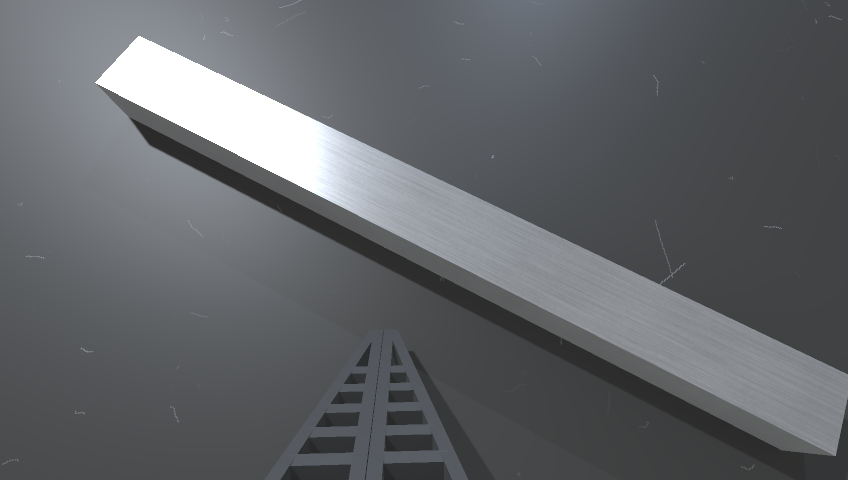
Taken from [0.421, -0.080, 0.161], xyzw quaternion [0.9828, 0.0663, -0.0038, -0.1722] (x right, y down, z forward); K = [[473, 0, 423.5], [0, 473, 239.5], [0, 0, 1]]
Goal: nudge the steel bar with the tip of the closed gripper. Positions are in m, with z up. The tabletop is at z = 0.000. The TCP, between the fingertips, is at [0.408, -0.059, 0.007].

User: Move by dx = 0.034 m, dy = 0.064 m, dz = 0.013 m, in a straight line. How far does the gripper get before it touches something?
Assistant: About 0.026 m
